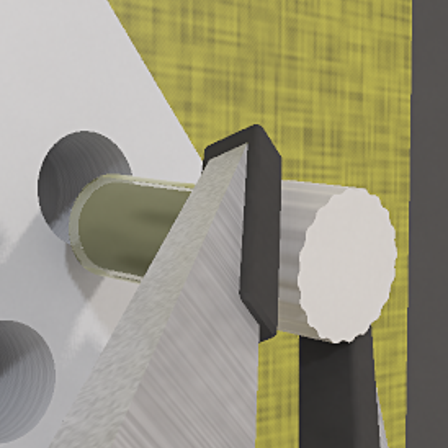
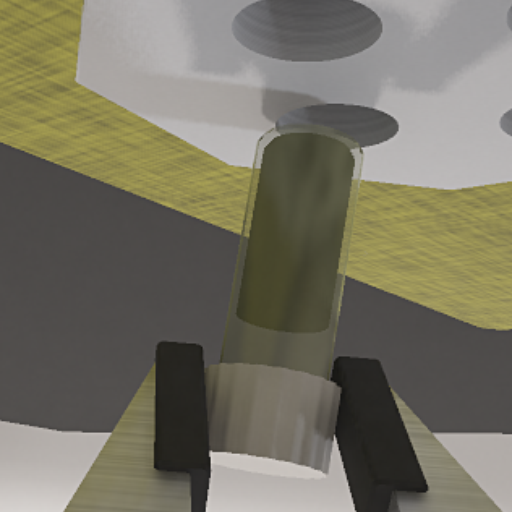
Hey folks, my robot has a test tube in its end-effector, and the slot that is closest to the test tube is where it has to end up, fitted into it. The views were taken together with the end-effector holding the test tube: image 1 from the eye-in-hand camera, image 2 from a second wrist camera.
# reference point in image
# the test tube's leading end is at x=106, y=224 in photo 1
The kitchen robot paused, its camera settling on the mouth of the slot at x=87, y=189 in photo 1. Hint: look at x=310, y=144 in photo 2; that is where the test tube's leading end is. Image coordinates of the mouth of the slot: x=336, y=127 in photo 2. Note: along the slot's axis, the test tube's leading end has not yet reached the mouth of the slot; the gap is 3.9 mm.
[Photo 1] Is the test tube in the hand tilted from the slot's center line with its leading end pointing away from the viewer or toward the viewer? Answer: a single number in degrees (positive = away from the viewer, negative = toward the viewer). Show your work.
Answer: Leading end at x=106, y=224
30 mm back along its center line: x=256, y=250
If it were straight, that would be at x=251, y=228
The difference has a component of 5.7 px away from the viewer
At about 5.65 px/mm, that's 5.7 / 5.65 = 1.0 mm
Its back end leans asin(1.0 / 30) = 2° that way, so its leading end points toward the viewer
So: -2

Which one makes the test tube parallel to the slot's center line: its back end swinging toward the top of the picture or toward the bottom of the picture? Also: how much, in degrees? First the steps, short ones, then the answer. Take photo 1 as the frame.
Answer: Leading end at x=106, y=224
30 mm back along its center line: x=256, y=250
If it were straight, that would be at x=251, y=228
The difference has a component of 21.6 px toward the bottom of the picture
At about 7.91 px/mm, that's 21.6 / 7.91 = 2.7 mm
Its back end leans asin(2.7 / 30) = 5° that way, so its leading end points toward the top of the picture
So: Up, 5°

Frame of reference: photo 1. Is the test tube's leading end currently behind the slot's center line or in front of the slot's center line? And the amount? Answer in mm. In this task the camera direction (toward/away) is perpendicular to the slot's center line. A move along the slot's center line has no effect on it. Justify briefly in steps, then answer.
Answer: Photo 1: leading end at x=106, y=224, slot at x=87, y=189
Photo 2: leading end at x=310, y=144, slot at x=336, y=127
Let g be the gap along the axis, d the offset away from photo 1's camera, and s the offset downward in photo 1
s ≈ 5.0 mm
In photo 1 it looks 2.6 mm out along the axis: 0.59 g + 0.81 d - 0.02 s = 2.6
In photo 2 it looks 2.3 mm out along the axis: 0.93 g + 0.21 d - 0.29 s = 2.3
Solving: g = 3.9 mm, d = 0.5 mm
So: Behind, 0.5 mm
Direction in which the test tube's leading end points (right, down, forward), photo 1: [-0.75, -0.14, 0.65]
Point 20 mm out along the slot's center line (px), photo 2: x=326, y=266
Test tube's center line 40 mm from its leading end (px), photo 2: x=264, y=427
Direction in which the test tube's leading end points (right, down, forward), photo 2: [0.17, -0.98, 0.11]
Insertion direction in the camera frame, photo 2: [0.09, -0.99, 0.07]
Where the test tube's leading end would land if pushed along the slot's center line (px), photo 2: x=312, y=117
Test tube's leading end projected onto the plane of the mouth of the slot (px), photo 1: x=90, y=224

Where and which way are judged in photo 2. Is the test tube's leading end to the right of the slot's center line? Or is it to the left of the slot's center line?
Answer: Left
